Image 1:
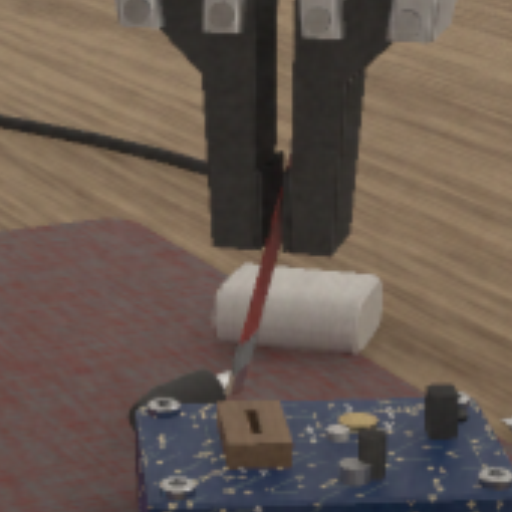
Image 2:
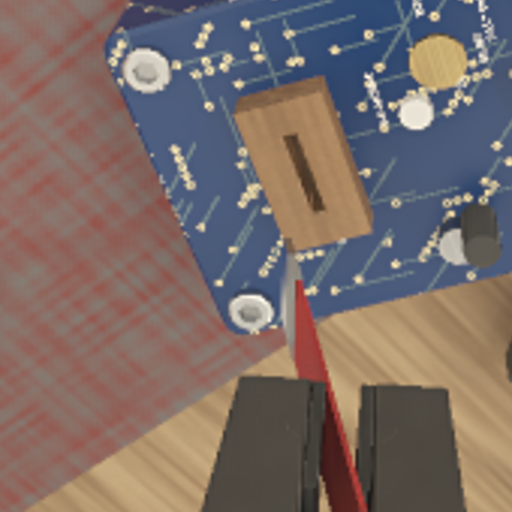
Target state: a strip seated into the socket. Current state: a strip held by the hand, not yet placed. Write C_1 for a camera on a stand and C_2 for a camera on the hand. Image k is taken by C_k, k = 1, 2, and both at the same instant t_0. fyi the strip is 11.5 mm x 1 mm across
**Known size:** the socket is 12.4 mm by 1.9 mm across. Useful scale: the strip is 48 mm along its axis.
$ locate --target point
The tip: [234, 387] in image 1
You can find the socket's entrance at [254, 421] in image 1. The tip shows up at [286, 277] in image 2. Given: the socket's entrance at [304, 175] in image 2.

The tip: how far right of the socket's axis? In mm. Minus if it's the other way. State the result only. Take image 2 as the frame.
-0.4
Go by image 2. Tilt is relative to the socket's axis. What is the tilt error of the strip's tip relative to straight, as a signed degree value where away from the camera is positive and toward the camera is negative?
+6°
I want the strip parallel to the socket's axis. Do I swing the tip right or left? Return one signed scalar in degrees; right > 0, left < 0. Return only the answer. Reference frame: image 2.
13
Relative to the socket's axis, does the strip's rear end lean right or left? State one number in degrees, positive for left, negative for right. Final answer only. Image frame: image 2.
-13
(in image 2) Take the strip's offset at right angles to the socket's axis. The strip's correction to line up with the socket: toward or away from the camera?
Toward
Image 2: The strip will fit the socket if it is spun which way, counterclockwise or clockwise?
counterclockwise
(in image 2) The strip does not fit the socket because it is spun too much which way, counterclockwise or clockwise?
clockwise
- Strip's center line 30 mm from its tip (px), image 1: [276, 233]
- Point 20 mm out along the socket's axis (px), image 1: [255, 321]
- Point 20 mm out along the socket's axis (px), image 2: [291, 262]
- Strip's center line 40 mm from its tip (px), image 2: [343, 497]
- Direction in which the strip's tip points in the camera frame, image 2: [-0.20, -0.35, 0.91]
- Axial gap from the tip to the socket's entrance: 10.0 mm
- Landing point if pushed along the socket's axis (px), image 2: [292, 233]
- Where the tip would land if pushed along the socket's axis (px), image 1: [234, 438]
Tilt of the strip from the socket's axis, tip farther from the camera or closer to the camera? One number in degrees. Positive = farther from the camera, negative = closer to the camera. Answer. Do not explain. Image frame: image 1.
-1
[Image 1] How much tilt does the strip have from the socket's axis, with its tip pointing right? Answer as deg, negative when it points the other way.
-14
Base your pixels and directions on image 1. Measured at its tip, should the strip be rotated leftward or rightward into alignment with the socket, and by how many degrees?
Rightward, 14°
